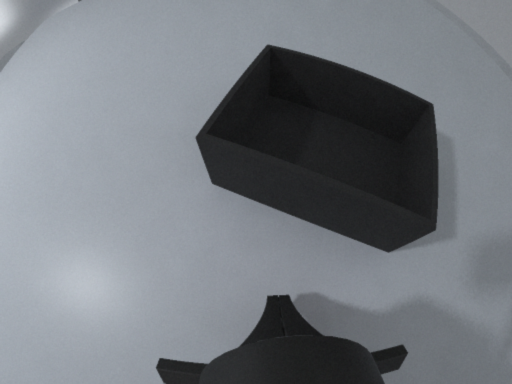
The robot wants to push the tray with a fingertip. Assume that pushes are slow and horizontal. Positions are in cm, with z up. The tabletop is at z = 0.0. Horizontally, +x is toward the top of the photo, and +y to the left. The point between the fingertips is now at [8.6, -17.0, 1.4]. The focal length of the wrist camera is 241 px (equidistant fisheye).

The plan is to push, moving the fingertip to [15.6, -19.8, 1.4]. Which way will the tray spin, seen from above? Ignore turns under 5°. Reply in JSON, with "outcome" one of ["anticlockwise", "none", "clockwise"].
{"outcome": "none"}

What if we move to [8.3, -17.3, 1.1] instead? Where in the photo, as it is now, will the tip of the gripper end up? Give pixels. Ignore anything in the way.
[282, 306]

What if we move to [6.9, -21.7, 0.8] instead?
[359, 323]

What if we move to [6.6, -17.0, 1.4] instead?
[278, 337]

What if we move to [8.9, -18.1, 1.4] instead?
[298, 294]
